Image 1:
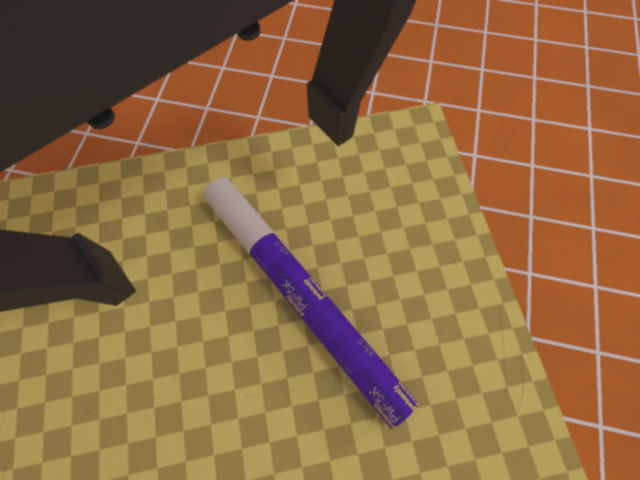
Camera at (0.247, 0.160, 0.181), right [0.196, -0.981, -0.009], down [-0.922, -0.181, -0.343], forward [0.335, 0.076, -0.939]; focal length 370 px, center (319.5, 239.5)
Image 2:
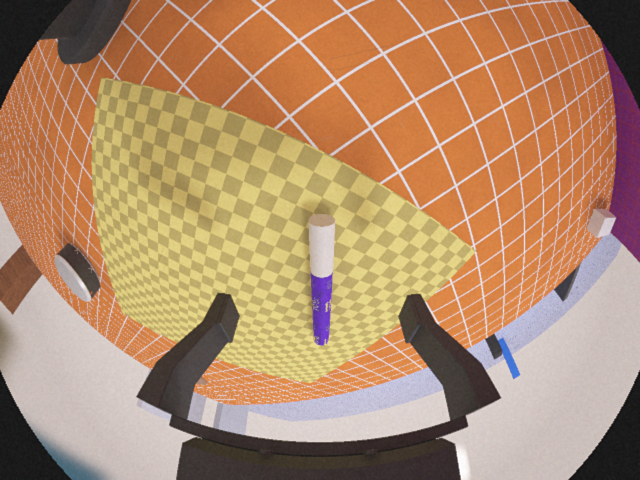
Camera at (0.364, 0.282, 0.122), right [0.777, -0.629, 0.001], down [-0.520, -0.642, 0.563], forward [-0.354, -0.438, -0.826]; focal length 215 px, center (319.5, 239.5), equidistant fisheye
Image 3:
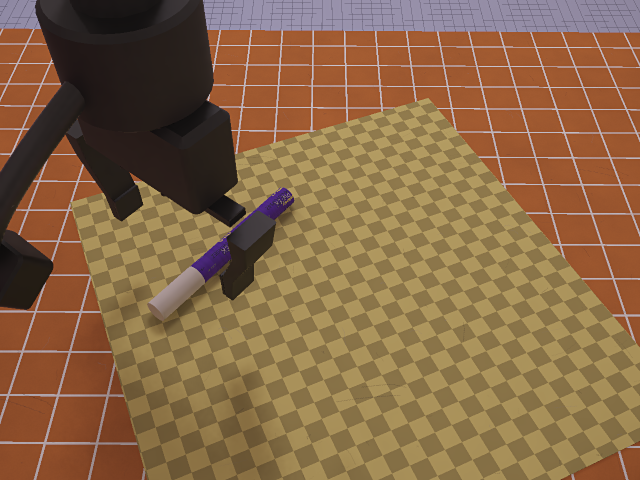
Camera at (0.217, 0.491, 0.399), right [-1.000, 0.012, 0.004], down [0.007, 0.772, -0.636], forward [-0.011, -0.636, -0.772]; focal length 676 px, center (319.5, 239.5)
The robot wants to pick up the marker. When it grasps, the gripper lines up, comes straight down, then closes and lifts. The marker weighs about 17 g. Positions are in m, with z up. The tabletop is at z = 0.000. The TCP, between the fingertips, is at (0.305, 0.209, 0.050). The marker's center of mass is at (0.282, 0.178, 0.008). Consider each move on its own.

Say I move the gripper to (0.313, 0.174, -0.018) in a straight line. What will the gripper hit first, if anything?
The table

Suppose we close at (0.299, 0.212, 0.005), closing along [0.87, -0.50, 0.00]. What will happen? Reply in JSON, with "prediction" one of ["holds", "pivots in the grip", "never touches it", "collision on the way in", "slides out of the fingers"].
{"prediction": "holds"}

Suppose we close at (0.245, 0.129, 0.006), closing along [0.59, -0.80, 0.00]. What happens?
It's held firmly, and lifts cleanly.

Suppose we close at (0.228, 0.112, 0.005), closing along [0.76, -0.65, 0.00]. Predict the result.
The fingers miss it, and close on air.

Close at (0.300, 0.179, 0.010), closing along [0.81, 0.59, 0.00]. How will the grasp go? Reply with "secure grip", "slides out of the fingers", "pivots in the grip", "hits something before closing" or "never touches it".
hits something before closing

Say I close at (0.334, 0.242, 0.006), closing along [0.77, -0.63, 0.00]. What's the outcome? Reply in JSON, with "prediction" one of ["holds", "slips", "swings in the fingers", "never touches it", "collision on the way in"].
{"prediction": "never touches it"}

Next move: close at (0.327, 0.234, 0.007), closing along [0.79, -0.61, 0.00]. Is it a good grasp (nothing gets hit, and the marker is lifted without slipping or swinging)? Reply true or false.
true

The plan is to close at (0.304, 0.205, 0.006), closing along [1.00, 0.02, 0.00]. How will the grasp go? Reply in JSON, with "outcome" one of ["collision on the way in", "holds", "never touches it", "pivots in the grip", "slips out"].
{"outcome": "holds"}

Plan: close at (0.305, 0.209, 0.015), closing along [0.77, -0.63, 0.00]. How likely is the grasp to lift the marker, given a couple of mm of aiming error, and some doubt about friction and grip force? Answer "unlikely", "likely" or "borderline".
unlikely

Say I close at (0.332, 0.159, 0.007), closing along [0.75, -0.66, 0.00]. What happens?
A finger hits the marker on the way in.
